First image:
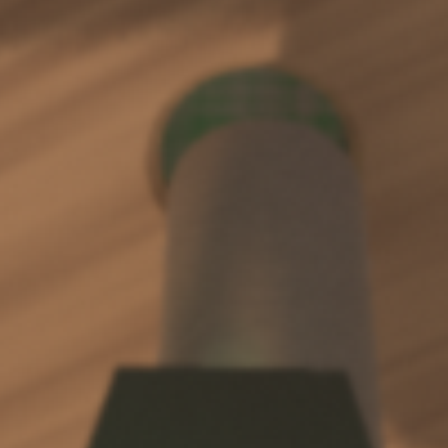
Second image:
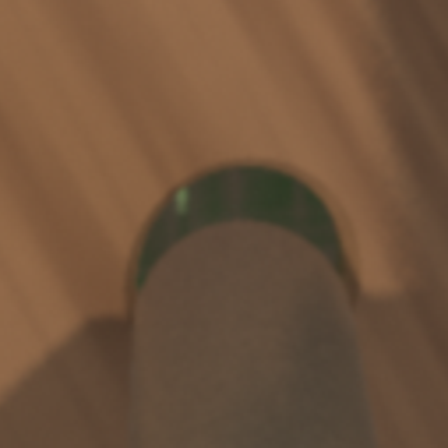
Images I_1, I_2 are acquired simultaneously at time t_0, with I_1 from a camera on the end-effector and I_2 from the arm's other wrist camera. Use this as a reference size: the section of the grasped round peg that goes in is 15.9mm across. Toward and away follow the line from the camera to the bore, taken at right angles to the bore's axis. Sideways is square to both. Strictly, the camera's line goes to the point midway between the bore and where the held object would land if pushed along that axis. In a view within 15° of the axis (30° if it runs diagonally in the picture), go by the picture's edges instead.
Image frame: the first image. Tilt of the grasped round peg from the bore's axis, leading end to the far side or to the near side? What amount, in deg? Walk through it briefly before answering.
If it were straight, the grasped round peg would be seen about 24° from end-on
It's seen about 34° from end-on
Its rear end leans 34 - 24 = 10° to the far side, so its leading end points to the near side
Final answer: near side, 10°
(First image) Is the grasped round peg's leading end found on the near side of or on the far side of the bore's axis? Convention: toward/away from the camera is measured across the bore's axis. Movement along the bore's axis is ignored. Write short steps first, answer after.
The first image: leading end at [265, 187], bore at [254, 162]
The second image: leading end at [241, 315], bore at [244, 279]
Let g be the gap along the axis, d the offset away from the first image's camera, and s the offset to the right in the first image
s ≈ 0.9 mm
In the first image it looks 2.1 mm out along the axis: 0.4 g + 0.92 d - 0.01 s = 2.1
In the second image it looks 2.1 mm out along the axis: 0.51 g - 0.3 d + 0.81 s = 2.1
Solving: g = 3.2 mm, d = 0.9 mm
Final answer: far side
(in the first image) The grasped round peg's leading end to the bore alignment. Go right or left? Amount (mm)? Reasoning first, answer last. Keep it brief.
Leading end at [265, 187], bore at [254, 162]
Gap along the axis ≈ 3.2 mm
Pushed straight in, it lands at [265, 171]
Its miss has a component of 10.3 px right
Scale that way ≈ 11.92 px/mm
Offset = 10.3 / 11.92 = 0.9 mm
Final answer: left, 0.9 mm
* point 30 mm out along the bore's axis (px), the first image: [254, 337]
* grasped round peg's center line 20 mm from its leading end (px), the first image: [266, 342]
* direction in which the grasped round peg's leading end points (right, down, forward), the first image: [0.03, -0.41, 0.91]
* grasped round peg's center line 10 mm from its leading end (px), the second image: [248, 400]
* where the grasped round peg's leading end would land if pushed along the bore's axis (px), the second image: [233, 292]
